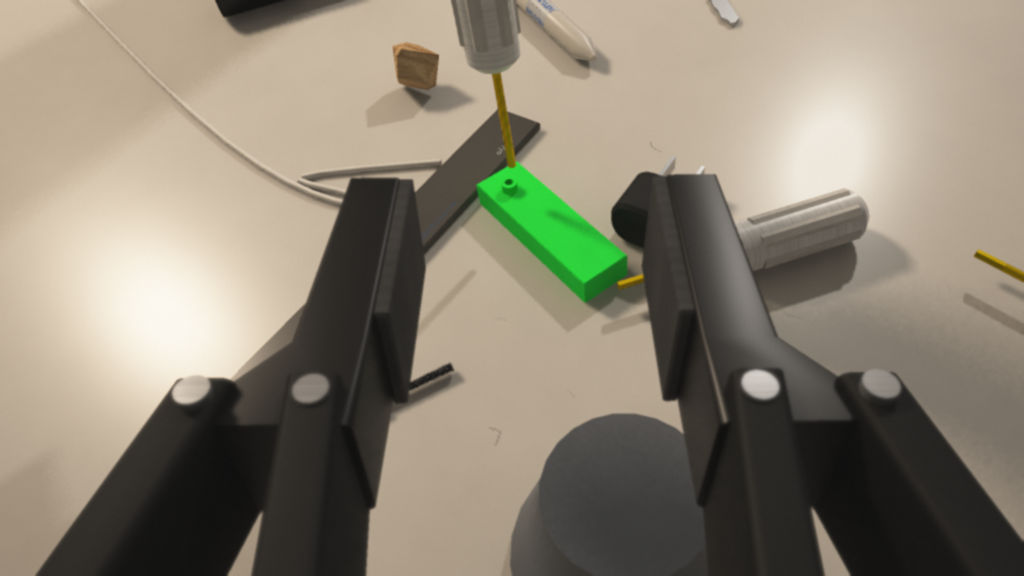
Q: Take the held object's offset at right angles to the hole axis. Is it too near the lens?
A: Yes
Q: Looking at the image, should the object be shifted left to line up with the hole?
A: Yes
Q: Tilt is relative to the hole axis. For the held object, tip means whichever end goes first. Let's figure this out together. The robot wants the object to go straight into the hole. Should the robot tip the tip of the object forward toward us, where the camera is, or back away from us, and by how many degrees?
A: Back away from us, 8 degrees.
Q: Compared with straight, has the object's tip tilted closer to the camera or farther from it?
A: Closer to the camera.
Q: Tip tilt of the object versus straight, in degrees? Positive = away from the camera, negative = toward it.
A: -8°
